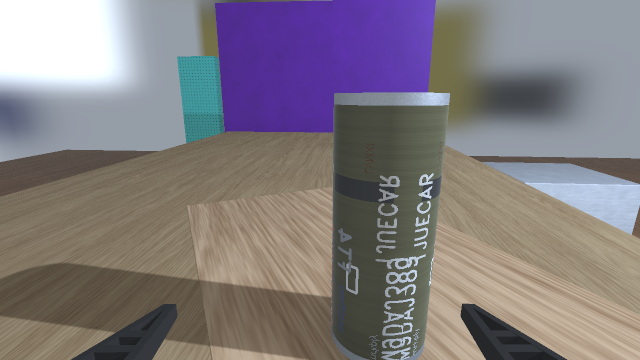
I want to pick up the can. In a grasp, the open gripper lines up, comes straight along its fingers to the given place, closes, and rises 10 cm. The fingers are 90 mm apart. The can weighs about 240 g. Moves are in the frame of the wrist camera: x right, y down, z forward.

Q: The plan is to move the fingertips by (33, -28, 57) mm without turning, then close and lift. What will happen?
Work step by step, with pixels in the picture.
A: Open fingertips: (295, 205) and (476, 205)
Their height above the table: 80 mm
Way in: clear.
The fingers overlap it by 20 mm from their tips.
Width at the pads: 50 mm
Once gripped, the pads press on it about 15° from head-on.
Weight: about 240 g
Center of mass: (382, 224)
The pads can hold that.
Answer: It's held firmly, and lifts cleanly.

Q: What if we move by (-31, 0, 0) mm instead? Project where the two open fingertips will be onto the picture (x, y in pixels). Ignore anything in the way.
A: (77, 310) and (362, 310)

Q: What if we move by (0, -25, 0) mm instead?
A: (176, 231) and (461, 231)

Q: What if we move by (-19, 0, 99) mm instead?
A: (218, 245) and (360, 245)

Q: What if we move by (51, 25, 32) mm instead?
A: (332, 337) and (547, 337)

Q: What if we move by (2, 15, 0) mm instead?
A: (183, 356) and (468, 356)

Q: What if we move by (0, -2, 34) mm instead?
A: (213, 273) and (425, 273)
